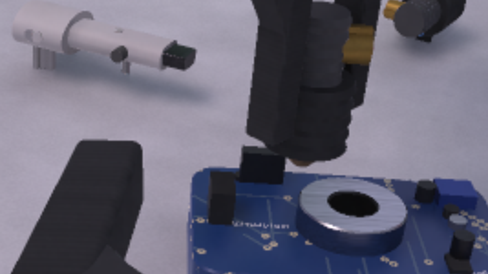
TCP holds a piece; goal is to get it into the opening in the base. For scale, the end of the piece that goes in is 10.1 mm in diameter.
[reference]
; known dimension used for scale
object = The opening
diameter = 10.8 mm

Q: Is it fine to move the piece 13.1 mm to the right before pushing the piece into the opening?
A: Yes. It's already straight, so go ahead.

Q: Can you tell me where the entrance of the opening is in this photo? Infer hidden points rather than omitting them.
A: (353, 203)

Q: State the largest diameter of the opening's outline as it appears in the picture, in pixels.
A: 48

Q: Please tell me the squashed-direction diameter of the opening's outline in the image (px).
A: 23

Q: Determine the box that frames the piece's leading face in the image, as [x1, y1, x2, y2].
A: [291, 158, 310, 167]

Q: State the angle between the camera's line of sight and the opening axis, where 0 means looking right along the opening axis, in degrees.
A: 61

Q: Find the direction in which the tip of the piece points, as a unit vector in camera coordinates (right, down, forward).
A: [-0.08, 0.85, 0.51]

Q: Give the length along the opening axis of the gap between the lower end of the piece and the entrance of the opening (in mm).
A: 8.0

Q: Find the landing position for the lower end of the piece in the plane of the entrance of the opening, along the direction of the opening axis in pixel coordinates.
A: (296, 193)
